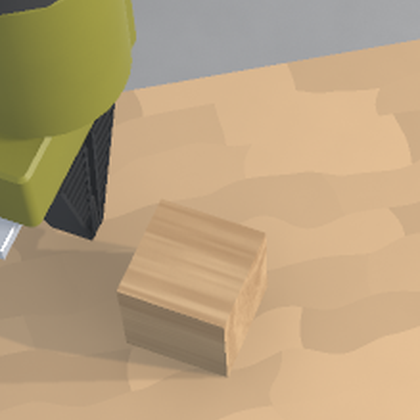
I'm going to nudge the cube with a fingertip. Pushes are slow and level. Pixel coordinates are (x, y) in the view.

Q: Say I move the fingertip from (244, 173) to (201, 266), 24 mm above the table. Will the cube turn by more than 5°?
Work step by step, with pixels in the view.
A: In the view, it goes mostly down.
The center of mass is at (194, 288).
The push's line passes through the center of mass.
Pushing down, through the center of mass, slides it with almost no turn.
Answer: No
